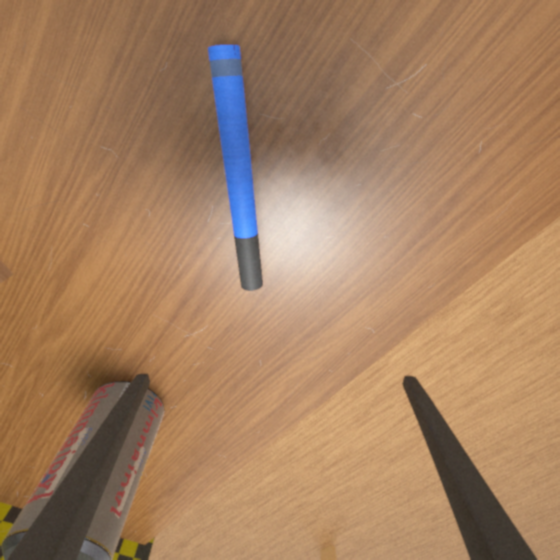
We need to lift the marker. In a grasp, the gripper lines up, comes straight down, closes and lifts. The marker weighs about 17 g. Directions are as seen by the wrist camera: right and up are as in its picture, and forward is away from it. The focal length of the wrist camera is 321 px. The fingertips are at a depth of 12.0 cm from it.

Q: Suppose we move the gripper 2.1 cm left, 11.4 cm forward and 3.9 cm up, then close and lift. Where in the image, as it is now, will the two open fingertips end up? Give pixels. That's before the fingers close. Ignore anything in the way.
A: [184, 277] and [315, 278]

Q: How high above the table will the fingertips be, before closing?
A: 0.4 cm

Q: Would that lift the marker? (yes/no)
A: yes
